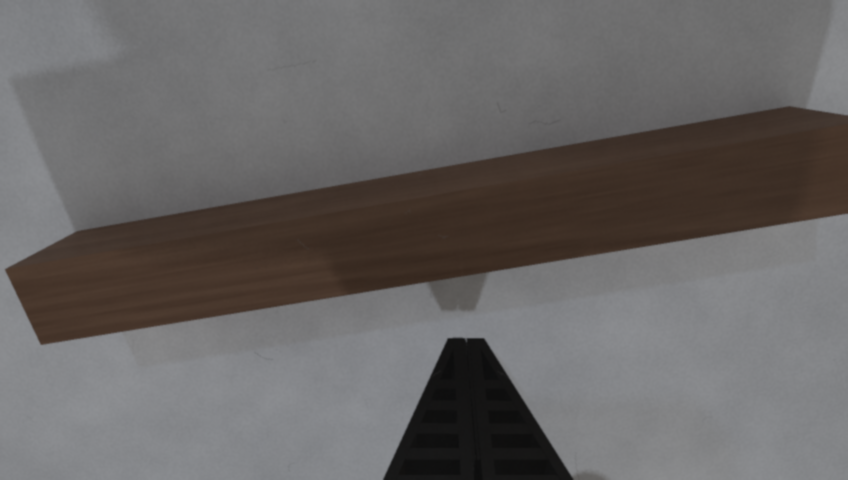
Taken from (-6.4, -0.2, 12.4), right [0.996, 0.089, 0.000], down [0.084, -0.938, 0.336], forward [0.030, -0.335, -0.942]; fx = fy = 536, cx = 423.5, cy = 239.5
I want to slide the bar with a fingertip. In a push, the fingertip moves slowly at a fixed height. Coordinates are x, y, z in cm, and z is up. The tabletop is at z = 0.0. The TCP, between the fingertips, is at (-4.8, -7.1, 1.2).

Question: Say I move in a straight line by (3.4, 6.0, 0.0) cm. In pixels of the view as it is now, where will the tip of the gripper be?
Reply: (662, 117)

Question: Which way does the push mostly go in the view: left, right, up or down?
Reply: up

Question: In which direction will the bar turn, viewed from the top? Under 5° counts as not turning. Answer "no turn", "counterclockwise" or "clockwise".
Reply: counterclockwise

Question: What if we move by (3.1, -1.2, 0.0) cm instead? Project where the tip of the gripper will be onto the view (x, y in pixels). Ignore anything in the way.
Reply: (581, 410)

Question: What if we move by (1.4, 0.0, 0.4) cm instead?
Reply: (526, 373)
